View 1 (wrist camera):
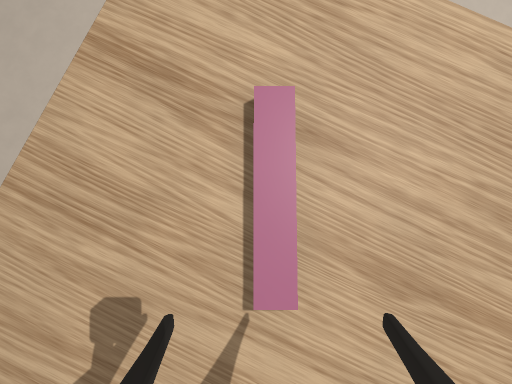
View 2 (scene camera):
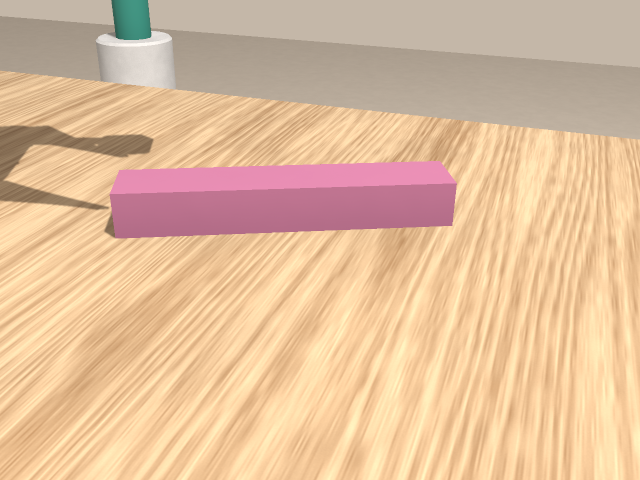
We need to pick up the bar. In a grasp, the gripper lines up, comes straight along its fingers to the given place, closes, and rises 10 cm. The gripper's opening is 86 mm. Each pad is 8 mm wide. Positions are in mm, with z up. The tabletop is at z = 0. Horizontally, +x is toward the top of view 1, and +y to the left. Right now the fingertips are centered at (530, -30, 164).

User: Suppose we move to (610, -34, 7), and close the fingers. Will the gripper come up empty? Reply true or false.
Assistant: false

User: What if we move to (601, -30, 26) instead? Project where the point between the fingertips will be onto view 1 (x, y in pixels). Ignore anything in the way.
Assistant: (266, 188)

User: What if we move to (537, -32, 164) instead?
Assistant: (282, 304)
